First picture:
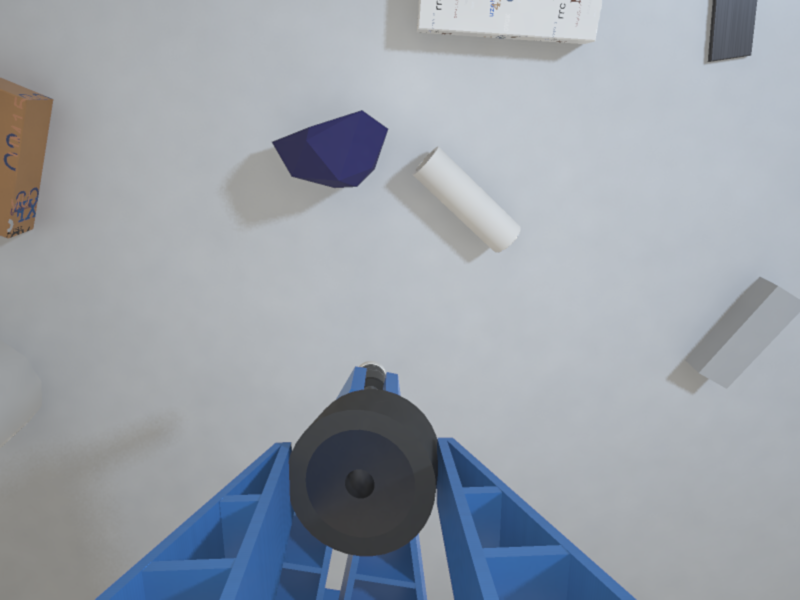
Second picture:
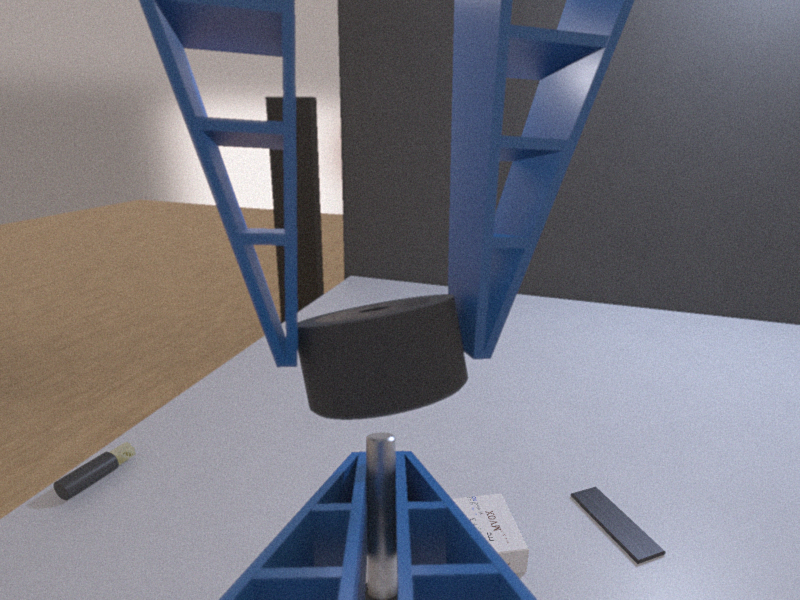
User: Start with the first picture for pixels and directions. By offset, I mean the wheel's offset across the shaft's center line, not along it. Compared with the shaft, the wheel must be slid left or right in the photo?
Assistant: Left
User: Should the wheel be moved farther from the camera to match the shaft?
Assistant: No
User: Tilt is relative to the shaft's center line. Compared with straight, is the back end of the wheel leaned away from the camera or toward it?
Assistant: Away from the camera
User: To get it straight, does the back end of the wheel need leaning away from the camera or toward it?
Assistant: Toward the camera
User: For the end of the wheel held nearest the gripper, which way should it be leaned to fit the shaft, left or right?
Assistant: right
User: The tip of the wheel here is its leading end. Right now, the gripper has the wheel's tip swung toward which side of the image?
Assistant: Right
